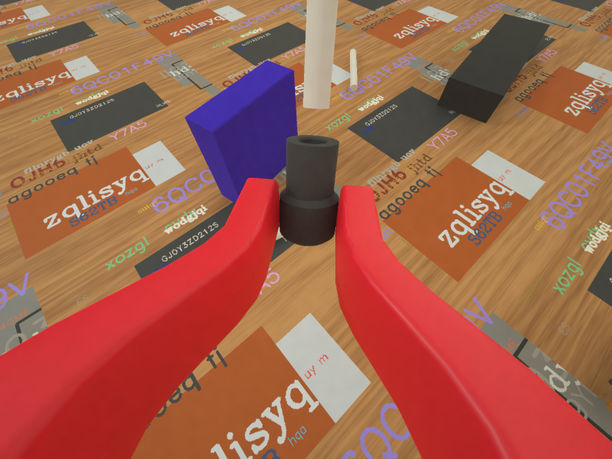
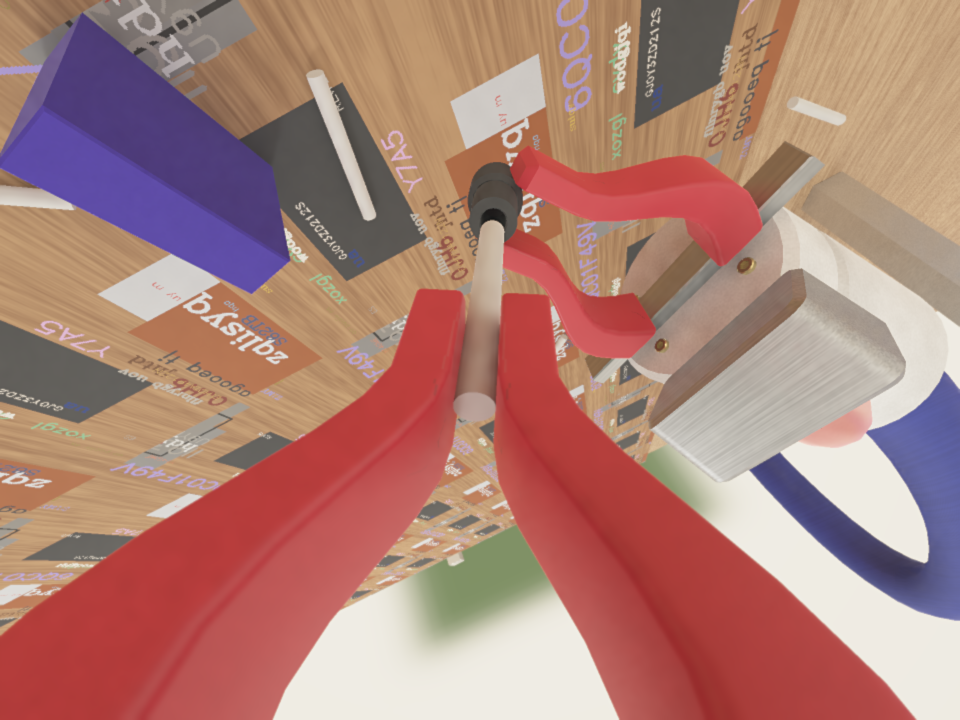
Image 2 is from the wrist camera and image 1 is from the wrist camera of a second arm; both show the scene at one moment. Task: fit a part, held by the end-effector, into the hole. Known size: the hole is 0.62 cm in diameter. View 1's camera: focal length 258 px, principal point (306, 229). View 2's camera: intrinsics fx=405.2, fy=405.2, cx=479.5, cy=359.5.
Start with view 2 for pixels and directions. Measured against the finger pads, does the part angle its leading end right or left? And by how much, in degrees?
0°

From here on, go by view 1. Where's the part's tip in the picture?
(316, 107)

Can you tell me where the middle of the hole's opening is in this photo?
(312, 140)

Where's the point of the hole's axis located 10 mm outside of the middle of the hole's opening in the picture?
(316, 88)

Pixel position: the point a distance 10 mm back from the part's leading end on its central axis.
(319, 48)

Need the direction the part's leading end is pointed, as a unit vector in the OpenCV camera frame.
[-0.05, 0.86, 0.51]

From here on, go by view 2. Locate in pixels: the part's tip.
(492, 232)

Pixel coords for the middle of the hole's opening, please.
(493, 221)

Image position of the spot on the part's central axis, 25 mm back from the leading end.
(486, 290)

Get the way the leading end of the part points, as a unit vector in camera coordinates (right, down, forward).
[0.07, -0.65, 0.75]

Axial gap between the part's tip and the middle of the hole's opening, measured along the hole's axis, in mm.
6.6 mm

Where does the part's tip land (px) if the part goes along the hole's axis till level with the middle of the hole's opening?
(493, 220)

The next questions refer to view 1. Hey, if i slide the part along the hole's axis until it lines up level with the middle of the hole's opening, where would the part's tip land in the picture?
(313, 140)

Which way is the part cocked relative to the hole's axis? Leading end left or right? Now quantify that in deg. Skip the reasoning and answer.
0°
